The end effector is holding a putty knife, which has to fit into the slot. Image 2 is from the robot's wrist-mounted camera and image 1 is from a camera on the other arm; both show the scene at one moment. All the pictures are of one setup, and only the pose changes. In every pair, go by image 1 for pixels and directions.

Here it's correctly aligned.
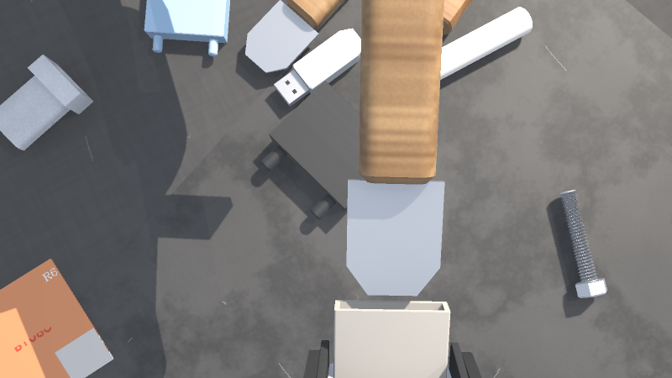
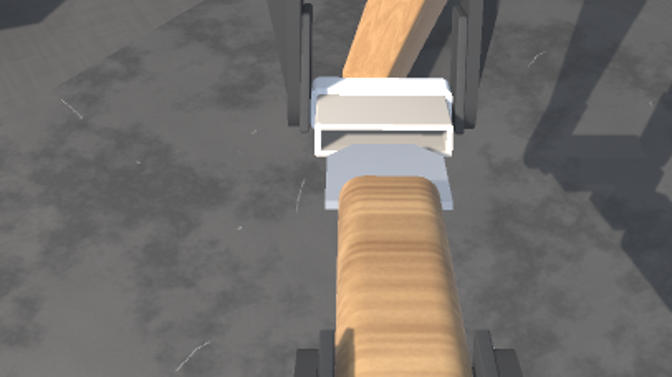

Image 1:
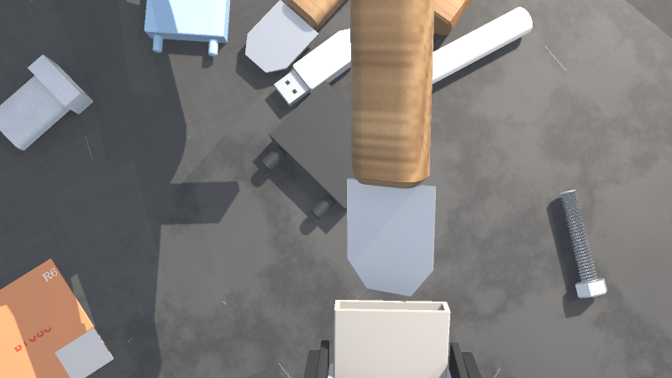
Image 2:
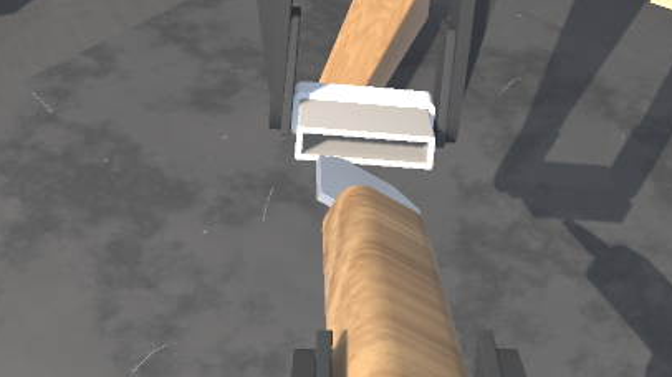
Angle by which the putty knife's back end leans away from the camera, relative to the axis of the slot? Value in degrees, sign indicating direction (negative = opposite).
-3

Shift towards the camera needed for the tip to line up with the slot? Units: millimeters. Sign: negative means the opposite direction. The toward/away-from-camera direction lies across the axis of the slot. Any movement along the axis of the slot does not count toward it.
5.0
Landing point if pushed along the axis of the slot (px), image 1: (388,298)

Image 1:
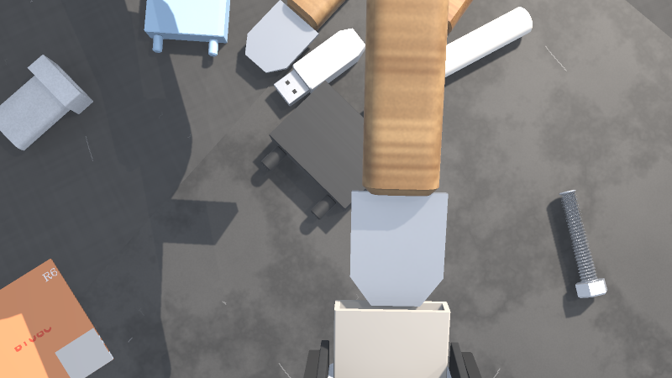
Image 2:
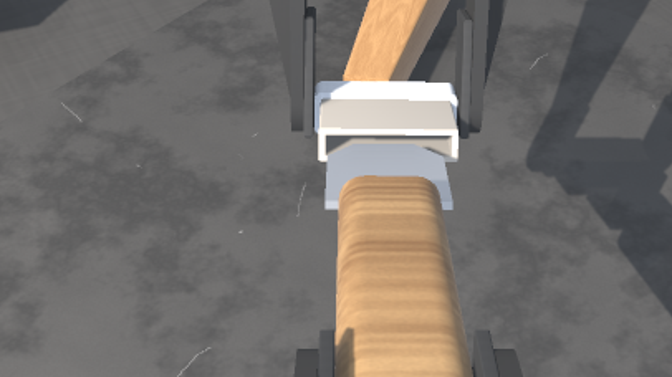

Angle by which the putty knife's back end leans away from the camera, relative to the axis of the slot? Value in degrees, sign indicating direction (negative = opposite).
0

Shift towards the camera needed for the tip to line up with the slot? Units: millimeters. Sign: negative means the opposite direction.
0.1
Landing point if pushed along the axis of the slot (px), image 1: (395,305)

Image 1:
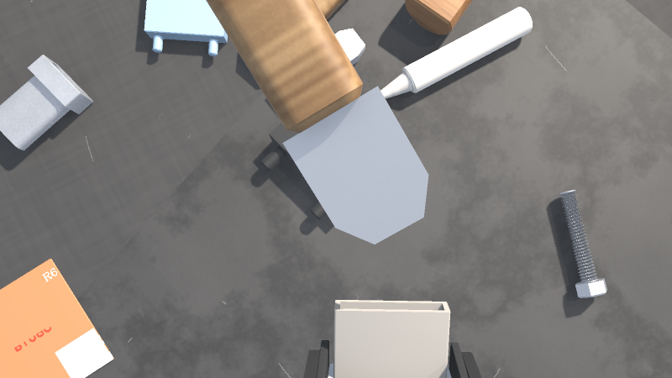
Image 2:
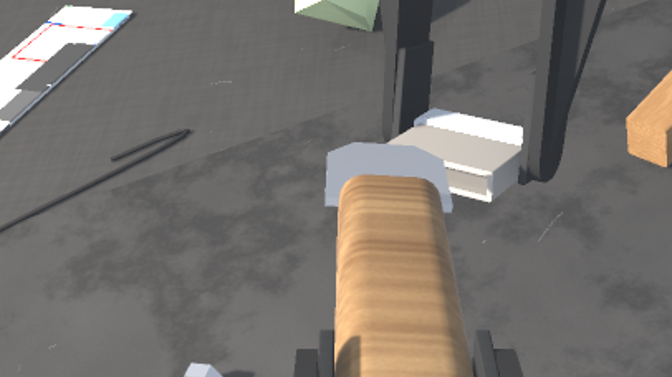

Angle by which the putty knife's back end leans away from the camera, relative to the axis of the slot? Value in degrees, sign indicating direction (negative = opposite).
-2

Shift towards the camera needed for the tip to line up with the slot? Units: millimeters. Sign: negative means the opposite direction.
-15.1
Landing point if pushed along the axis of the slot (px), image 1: (395,330)

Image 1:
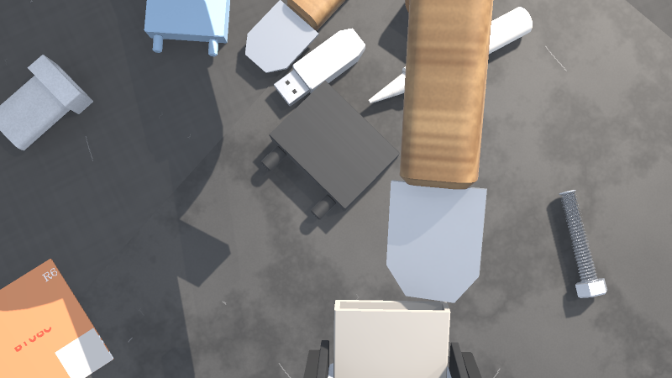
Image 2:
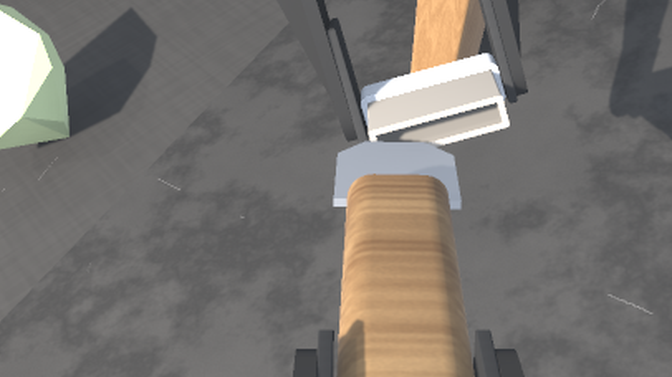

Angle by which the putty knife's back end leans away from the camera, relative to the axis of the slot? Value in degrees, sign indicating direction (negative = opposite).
1
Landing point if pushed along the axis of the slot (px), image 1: (429,306)

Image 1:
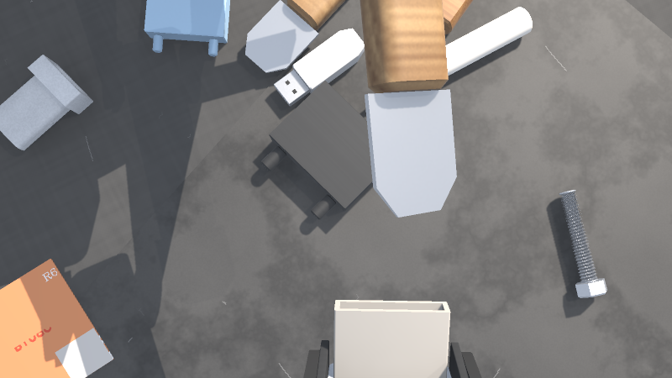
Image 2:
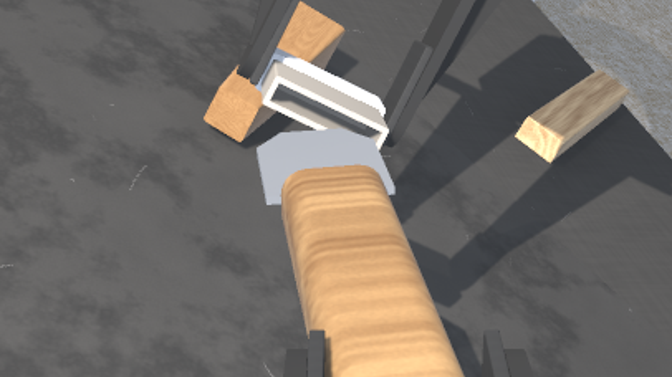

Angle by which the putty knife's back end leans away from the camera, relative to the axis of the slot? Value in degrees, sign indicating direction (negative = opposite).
5

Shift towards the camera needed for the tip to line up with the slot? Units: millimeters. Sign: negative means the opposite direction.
0.0
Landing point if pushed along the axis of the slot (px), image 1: (415,307)
